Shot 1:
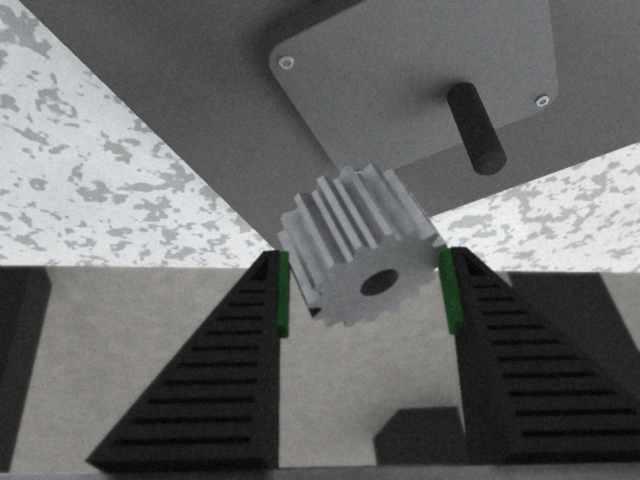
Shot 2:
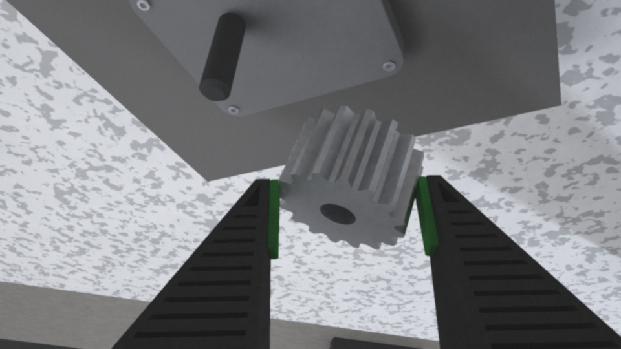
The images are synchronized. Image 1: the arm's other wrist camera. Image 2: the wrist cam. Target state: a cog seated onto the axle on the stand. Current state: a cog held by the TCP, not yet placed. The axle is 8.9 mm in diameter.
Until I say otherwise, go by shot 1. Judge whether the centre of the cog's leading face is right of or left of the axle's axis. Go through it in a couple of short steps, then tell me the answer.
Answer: Leading end at (343, 217), axle at (491, 167)
Gap along the axis ≈ 14.5 mm
Pushed straight on, it lands at (335, 173)
Its miss has a component of 151.5 px left
Scale that way ≈ 3.9 px/mm
Offset = 151.5 / 3.9 = 38.8 mm
=> left

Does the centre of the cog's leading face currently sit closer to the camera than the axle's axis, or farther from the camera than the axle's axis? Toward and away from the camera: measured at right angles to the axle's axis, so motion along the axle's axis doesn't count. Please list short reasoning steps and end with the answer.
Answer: Shot 1: leading end at (343, 217), axle at (491, 167)
Shot 2: leading end at (361, 149), axle at (213, 94)
Let g be the gap along the axis, d the offset away from shot 1's camera, and s the offset to the right in shot 1
s ≈ -38.8 mm
In shot 1 it looks -2.9 mm out along the axis: 0.78 g + 0.62 d + 0.11 s = -2.9
In shot 2 it looks 3.3 mm out along the axis: 0.75 g - 0.52 d + 0.41 s = 3.3
Solving: g = 14.5 mm, d = -16.0 mm
=> closer

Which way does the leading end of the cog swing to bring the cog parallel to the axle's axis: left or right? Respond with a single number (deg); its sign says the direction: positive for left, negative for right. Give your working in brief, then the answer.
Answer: Leading end at (343, 217)
20 mm back along its center line: (378, 281)
If it were straight, that would be at (355, 288)
The difference has a component of 23.7 px right
At about 4.53 px/mm, that's 23.7 / 4.53 = 5.2 mm
Its tail end leans asin(5.2 / 20) = 15° that way, so its leading end points left
=> -15
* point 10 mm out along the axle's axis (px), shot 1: (503, 195)
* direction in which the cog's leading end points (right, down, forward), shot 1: [-0.37, -0.73, 0.57]
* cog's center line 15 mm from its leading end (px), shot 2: (344, 196)
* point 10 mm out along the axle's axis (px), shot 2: (206, 121)
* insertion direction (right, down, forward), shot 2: [0.08, -0.82, 0.57]
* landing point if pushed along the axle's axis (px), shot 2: (362, 109)
